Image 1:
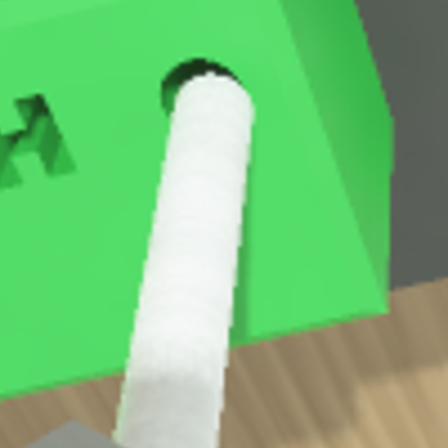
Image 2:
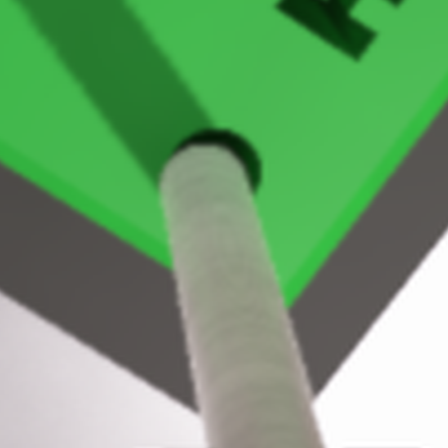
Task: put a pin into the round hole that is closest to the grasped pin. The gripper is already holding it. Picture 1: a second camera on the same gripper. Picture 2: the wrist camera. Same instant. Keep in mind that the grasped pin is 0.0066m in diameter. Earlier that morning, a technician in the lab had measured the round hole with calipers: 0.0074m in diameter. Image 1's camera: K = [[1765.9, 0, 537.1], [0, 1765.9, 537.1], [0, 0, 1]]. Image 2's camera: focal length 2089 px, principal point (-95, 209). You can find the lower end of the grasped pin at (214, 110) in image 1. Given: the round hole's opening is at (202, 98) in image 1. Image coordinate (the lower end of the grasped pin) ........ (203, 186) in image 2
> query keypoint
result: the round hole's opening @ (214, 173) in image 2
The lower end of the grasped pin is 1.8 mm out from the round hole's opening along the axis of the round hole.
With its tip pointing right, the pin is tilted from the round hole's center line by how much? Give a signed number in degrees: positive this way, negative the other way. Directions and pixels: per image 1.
-1
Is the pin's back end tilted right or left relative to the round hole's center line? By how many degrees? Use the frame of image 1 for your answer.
Right, 1°
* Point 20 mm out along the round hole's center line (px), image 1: (179, 214)
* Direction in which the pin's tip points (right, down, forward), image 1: [-0.07, -0.65, 0.76]
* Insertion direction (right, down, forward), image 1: [-0.05, -0.65, 0.76]
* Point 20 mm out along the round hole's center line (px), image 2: (242, 259)
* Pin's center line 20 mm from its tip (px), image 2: (225, 279)
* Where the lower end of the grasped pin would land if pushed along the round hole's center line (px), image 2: (201, 179)
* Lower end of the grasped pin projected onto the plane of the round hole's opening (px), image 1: (215, 101)
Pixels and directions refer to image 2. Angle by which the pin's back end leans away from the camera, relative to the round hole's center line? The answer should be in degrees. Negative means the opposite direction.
1
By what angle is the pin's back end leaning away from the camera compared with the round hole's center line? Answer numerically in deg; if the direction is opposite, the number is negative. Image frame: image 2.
1
